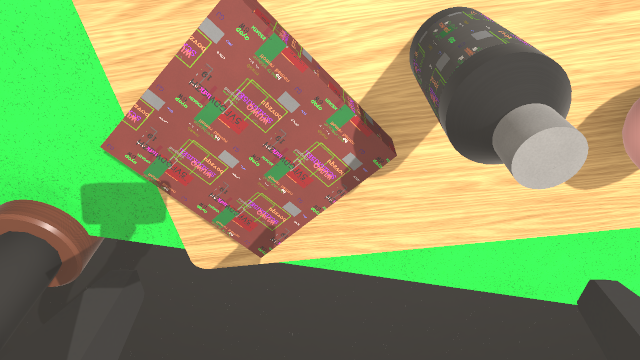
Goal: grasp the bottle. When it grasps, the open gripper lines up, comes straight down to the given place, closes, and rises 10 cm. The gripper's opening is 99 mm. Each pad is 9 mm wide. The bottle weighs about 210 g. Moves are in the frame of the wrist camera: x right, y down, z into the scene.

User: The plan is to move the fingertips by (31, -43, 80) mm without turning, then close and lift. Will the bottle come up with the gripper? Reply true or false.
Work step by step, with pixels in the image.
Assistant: Open fingertips: (299, 132) and (533, 137)
Their height above the table: 123 mm
Way in: a finger hits the bottle at (557, 151).
Answer: false

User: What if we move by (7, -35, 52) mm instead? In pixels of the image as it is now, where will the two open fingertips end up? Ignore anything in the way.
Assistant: (226, 143) and (505, 149)

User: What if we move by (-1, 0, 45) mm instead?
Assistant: (197, 247) and (492, 253)
